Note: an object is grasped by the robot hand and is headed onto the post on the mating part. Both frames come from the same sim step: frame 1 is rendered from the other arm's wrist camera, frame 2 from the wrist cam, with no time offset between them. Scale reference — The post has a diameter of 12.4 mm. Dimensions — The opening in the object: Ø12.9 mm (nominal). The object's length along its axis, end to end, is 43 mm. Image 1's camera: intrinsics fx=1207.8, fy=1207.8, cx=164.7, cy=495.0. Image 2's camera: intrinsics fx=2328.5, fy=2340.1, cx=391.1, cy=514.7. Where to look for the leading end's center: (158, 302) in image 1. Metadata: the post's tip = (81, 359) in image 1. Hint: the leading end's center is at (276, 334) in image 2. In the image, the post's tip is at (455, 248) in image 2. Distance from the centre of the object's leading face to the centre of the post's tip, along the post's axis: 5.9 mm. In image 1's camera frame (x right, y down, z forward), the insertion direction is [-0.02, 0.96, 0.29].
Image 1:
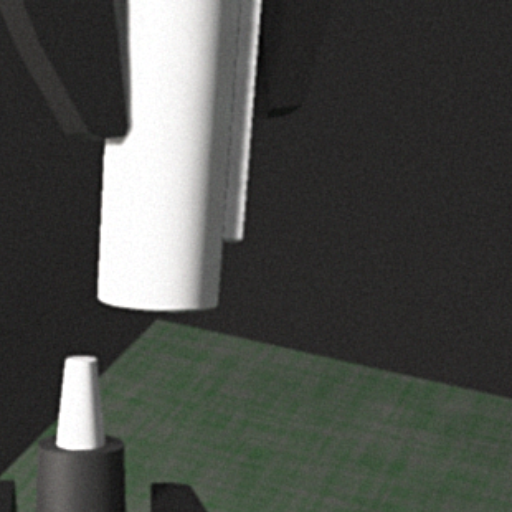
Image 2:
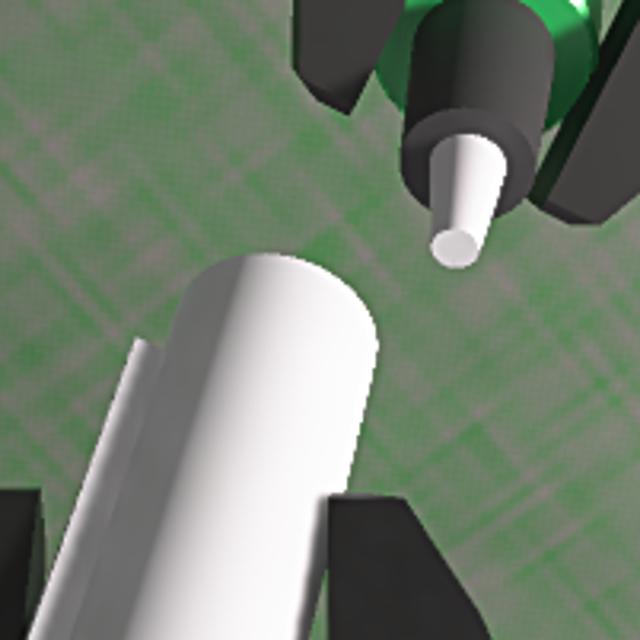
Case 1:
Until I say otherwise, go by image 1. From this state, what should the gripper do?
Swing the object's rear end 2° left, pivoting on its leading end. Shift the object 9.9 mm left and 10.3 mm towards the camera. Then push it straight on.
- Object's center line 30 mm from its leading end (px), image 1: (172, 65)
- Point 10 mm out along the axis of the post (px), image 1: (81, 279)
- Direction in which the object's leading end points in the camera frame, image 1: [-0.06, 0.96, 0.28]
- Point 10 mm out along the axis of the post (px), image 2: (443, 330)
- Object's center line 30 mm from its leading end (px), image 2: (197, 606)
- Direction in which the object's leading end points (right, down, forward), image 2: [0.14, -0.68, 0.72]
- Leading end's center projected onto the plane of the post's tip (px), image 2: (287, 286)
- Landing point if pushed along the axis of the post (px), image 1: (157, 346)
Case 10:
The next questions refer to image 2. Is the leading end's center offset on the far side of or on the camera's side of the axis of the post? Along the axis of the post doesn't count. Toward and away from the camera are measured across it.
Far side
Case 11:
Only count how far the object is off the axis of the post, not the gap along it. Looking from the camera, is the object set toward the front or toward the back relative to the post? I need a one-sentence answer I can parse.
It is set toward the back.
